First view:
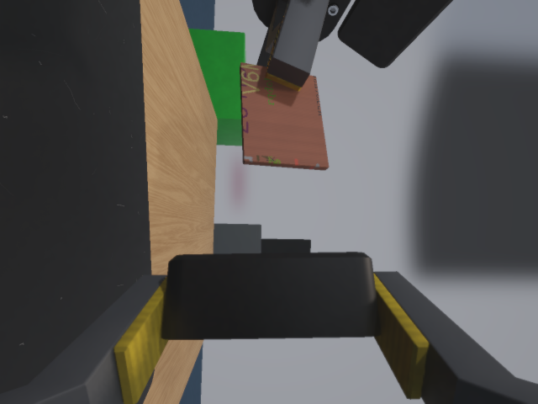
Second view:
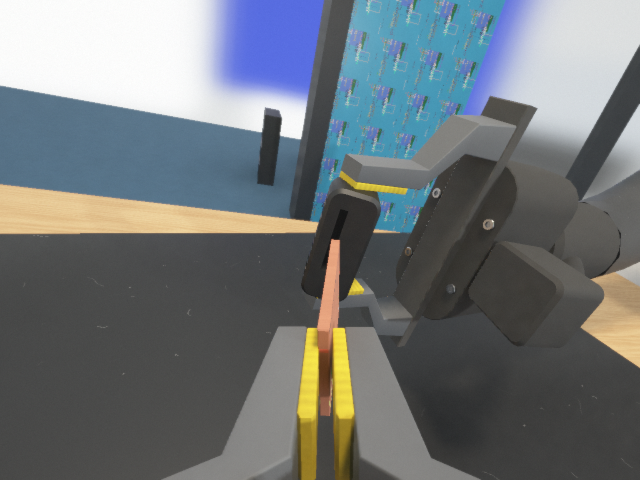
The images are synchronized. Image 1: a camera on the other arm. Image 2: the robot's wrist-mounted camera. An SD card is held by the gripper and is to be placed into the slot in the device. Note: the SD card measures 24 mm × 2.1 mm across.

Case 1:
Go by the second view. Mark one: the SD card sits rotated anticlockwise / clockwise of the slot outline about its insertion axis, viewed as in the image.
anticlockwise
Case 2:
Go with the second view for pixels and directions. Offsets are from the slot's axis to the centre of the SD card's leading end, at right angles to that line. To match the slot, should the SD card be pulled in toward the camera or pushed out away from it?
Pushed out
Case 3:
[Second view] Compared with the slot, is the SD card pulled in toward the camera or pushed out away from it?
Pulled in
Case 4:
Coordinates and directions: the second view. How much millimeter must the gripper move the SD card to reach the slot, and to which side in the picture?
1.7 mm to the left
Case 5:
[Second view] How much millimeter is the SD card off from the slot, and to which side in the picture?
1.7 mm to the right
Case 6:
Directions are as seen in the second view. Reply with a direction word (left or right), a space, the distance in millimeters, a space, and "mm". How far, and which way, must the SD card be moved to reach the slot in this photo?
left 1.7 mm
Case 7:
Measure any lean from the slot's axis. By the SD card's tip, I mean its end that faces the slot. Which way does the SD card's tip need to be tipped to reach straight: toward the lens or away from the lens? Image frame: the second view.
Away from the lens, by 2.6°.
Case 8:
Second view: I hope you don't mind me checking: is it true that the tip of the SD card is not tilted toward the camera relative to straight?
No
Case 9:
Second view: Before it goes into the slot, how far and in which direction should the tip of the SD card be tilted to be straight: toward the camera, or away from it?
2.6° away from the camera
